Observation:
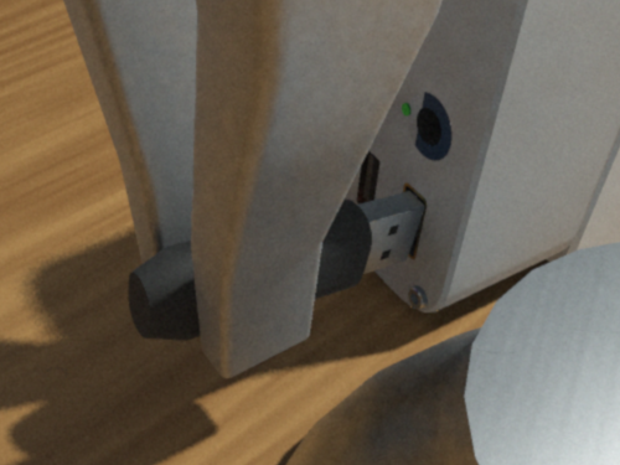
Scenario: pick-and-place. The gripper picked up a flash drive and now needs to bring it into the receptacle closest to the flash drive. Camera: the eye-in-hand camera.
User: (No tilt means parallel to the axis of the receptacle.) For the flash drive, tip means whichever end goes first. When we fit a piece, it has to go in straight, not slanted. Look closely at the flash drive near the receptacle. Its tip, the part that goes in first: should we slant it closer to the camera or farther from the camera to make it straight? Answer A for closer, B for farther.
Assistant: A
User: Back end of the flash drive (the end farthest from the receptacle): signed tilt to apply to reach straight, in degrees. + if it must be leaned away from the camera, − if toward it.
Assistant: 5°
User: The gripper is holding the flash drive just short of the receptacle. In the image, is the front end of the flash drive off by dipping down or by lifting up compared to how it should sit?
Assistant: down
